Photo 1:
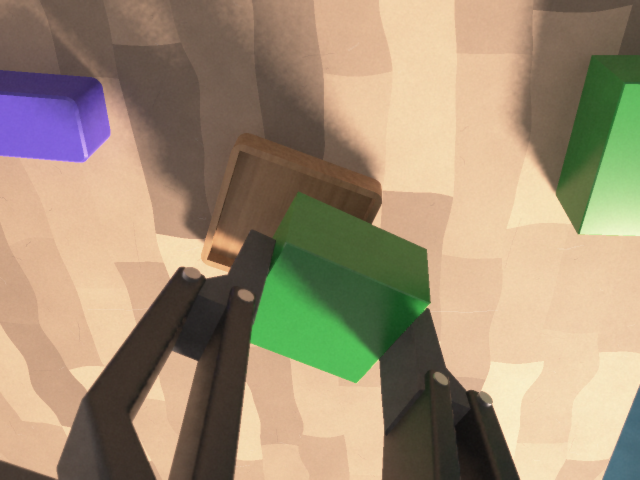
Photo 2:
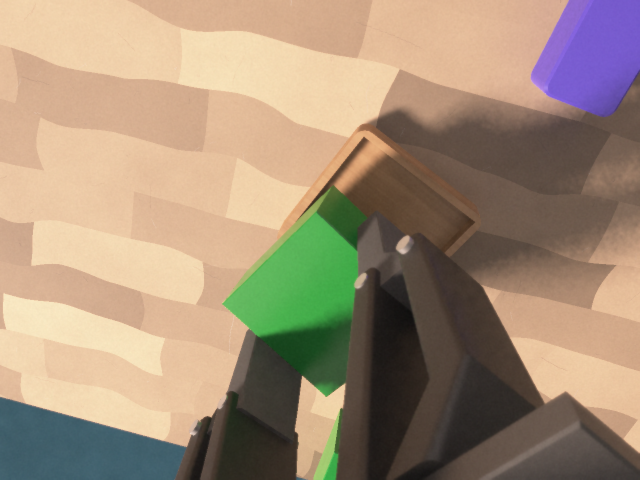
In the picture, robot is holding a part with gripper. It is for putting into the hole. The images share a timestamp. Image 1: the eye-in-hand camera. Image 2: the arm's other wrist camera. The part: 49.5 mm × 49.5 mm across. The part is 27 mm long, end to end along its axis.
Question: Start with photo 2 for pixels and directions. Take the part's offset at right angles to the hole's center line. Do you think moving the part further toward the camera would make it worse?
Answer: No
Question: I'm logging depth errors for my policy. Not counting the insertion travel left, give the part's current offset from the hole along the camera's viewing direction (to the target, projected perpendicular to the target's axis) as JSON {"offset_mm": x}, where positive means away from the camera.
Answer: {"offset_mm": 16.1}
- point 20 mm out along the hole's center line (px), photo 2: [372, 255]
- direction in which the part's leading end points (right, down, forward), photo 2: [0.21, -0.39, 0.89]
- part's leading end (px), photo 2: [337, 274]
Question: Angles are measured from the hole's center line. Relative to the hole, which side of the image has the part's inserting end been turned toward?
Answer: Right
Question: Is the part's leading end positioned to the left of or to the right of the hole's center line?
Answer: left
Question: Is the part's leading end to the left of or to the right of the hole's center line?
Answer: left
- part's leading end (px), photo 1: [332, 266]
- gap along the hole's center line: 9.2 mm
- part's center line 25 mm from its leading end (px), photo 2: [322, 308]
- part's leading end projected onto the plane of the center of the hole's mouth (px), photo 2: [339, 262]
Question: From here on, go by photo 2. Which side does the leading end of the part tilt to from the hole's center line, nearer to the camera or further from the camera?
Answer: further
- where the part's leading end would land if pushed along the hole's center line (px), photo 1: [333, 252]
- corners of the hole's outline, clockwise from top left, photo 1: [239, 150], [376, 199], [326, 299], [206, 259]
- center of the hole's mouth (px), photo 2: [375, 230]
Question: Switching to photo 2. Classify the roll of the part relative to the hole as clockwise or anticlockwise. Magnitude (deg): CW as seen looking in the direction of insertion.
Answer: clockwise, 6°
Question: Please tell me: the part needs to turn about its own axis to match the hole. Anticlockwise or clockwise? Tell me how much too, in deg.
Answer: anticlockwise, 6°
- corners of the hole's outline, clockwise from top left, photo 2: [363, 136], [475, 222], [385, 311], [282, 238]
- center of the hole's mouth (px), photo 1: [286, 231]
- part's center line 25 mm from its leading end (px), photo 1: [325, 317]
